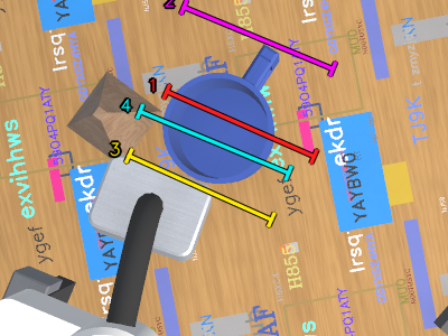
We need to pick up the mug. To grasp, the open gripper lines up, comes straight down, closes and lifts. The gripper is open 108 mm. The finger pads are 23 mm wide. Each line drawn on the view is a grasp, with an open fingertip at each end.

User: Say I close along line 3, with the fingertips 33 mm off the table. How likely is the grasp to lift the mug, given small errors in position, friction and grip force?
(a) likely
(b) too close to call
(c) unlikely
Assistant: c
